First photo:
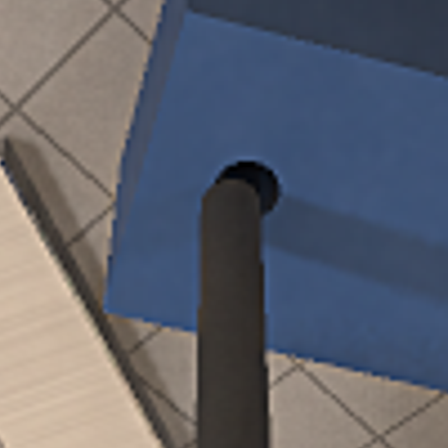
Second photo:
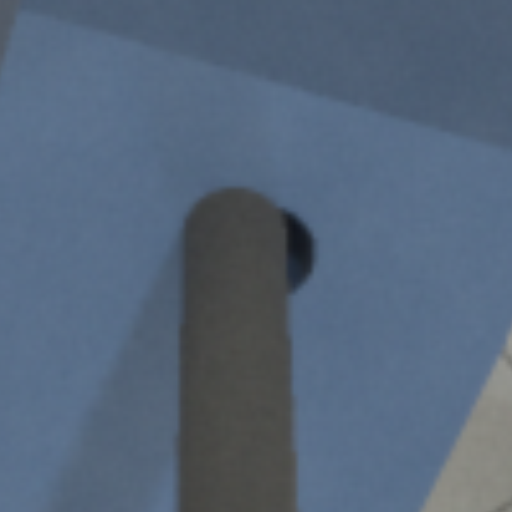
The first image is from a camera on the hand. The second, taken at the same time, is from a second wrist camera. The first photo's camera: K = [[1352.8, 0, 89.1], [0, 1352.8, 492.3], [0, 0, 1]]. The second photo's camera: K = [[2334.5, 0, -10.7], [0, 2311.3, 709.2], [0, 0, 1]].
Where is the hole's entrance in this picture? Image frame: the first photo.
[246, 191]

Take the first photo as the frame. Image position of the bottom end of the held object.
[230, 206]

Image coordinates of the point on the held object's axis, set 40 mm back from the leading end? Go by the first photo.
[232, 425]

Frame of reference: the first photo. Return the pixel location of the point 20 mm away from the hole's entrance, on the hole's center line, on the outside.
[248, 288]

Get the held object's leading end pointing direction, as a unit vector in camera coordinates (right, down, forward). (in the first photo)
[0.07, -0.65, 0.76]

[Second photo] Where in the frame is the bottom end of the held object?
[234, 233]

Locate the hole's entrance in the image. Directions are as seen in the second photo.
[258, 255]

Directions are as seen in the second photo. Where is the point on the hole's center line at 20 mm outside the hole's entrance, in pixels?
[263, 423]

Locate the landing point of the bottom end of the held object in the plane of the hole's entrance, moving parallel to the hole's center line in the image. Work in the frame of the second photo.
[234, 231]

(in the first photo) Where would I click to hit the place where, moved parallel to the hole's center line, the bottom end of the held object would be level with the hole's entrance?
[230, 205]

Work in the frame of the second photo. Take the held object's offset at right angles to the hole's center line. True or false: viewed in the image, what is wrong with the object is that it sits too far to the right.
False

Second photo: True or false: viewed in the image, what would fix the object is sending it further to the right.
True

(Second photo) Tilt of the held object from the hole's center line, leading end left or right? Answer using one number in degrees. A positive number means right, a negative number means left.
0

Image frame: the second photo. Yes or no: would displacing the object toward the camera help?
No

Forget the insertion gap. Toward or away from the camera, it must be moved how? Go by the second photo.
Away from the camera
